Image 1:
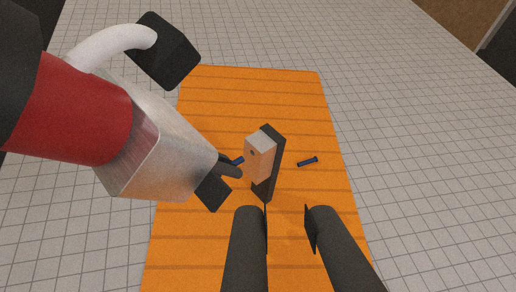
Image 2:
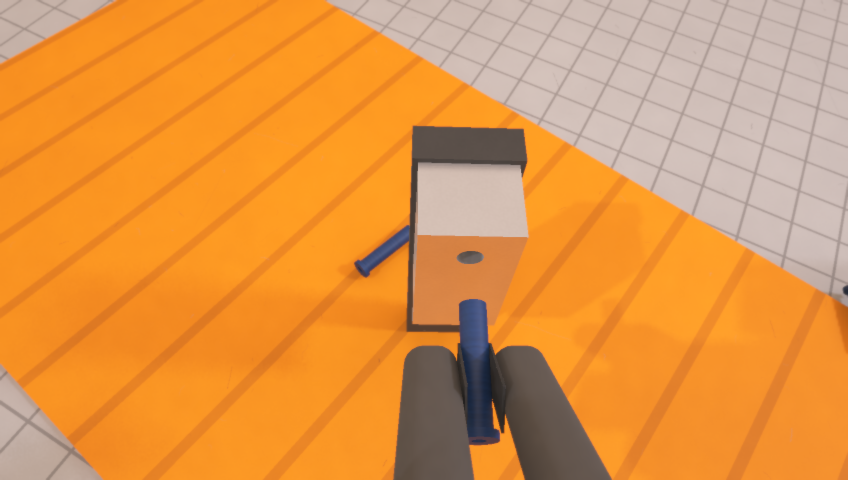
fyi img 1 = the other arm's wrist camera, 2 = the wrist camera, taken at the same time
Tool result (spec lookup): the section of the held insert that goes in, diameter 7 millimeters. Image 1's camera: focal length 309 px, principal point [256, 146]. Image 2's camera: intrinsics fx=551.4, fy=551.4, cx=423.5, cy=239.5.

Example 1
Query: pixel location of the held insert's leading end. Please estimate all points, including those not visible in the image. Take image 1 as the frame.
[242, 158]

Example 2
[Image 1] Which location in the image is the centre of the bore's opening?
[252, 152]

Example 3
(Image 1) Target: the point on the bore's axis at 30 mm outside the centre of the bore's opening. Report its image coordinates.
[230, 166]

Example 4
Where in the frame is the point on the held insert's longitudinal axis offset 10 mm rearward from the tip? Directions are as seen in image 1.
[235, 163]

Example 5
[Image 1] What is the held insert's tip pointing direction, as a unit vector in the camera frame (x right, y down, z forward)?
[0.75, -0.44, 0.49]

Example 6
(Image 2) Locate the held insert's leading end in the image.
[472, 304]

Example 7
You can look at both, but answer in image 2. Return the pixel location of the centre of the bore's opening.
[470, 257]

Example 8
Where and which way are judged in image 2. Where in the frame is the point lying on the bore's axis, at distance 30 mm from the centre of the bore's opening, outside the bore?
[475, 368]

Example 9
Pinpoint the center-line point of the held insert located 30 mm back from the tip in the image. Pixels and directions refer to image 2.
[478, 427]

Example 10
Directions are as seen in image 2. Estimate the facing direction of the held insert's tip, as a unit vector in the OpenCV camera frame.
[0.00, -0.86, 0.52]

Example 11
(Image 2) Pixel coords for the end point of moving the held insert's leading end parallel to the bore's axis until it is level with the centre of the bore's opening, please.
[470, 257]

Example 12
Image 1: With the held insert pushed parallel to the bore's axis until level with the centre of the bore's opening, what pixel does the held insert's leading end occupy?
[252, 152]

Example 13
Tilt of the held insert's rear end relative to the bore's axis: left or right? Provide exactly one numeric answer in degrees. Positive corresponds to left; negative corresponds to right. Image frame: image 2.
0.2
